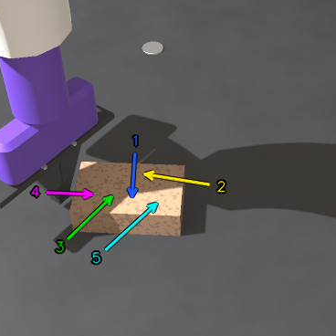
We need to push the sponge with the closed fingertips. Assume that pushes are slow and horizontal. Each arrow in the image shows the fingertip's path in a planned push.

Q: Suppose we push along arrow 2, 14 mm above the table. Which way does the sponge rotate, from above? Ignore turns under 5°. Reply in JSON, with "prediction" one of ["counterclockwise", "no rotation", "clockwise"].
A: {"prediction": "counterclockwise"}
